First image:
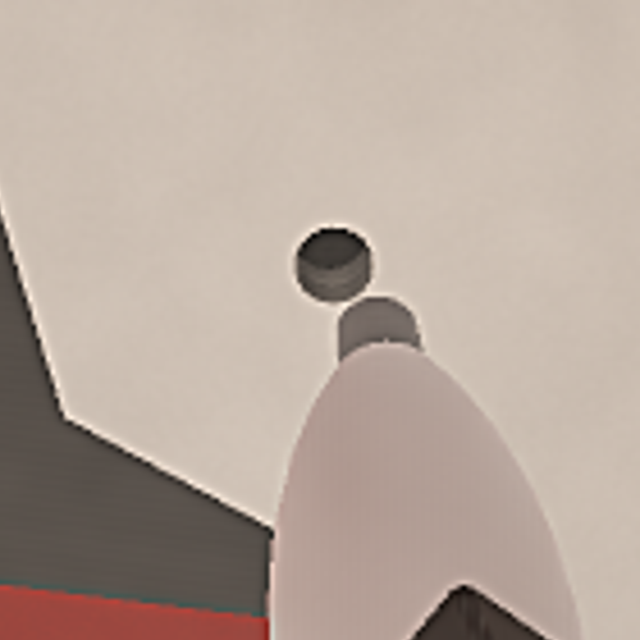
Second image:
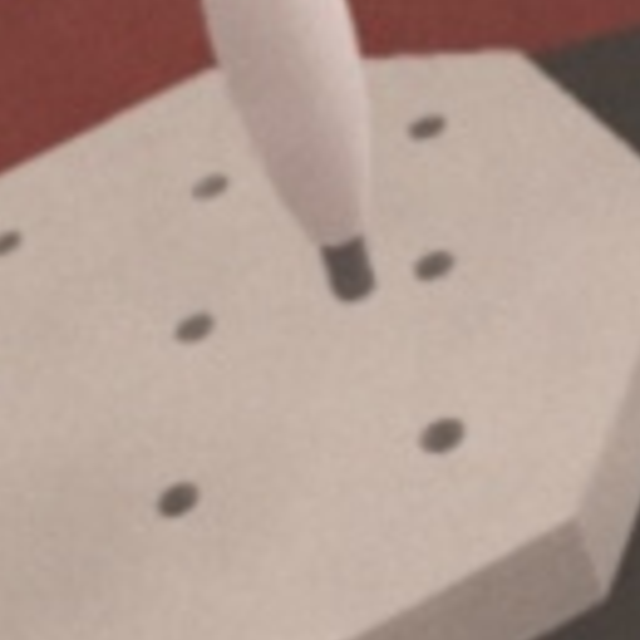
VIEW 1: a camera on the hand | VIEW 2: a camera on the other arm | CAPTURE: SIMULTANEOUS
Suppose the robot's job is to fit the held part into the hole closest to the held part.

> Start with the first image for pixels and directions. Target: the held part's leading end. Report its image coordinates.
[376, 332]
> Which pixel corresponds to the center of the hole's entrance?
[334, 265]
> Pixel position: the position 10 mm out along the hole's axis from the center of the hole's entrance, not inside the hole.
[340, 315]
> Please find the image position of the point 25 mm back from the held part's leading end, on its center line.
[414, 575]
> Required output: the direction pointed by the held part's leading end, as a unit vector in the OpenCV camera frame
[0.03, -0.31, 0.95]
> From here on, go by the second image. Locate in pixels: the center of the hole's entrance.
[442, 435]
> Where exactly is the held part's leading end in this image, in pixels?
[354, 288]
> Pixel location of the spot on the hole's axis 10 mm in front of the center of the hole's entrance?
[414, 366]
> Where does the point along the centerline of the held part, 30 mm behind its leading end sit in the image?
[281, 32]
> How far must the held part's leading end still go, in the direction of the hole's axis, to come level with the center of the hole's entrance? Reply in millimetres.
20.7 mm
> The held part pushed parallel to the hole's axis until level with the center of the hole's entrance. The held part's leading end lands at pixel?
[415, 434]
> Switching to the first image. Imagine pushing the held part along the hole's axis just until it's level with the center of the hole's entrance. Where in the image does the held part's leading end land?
[356, 226]
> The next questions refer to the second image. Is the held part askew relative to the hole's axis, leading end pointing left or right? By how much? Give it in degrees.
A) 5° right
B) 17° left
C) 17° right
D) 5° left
D
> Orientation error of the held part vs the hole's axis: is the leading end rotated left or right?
left
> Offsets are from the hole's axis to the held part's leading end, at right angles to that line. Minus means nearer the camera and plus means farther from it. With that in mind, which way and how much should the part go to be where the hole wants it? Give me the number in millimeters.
-1.8 mm
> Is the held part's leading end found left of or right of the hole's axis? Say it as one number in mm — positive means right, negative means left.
-2.6
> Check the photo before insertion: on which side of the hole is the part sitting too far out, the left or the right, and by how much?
The left, 2.6 mm
